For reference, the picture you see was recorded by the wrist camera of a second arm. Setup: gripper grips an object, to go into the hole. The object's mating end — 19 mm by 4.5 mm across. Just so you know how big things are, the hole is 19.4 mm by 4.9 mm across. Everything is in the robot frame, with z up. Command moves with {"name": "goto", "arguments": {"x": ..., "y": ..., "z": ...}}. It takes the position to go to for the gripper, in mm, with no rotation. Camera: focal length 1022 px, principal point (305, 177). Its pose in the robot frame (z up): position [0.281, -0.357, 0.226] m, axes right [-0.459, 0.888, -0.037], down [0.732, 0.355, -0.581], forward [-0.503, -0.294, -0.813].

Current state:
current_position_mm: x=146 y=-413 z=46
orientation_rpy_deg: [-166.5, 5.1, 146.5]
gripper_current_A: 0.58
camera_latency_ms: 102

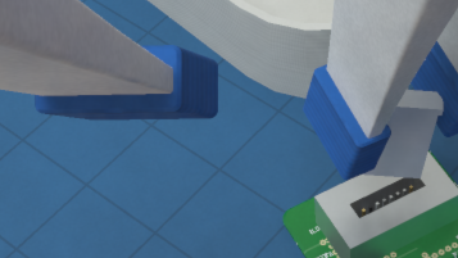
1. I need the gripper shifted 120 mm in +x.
{"name": "goto", "arguments": {"x": 266, "y": -413, "z": 46}}
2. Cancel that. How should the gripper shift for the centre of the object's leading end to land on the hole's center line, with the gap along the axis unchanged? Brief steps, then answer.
Now at x=146 y=-413 z=46
Move by x=-2 y=1 z=0
x: 146 - 2 = 144
y: -413 + 1 = -412
z: 46 + 0 = 46
Final answer: {"name": "goto", "arguments": {"x": 144, "y": -412, "z": 46}}
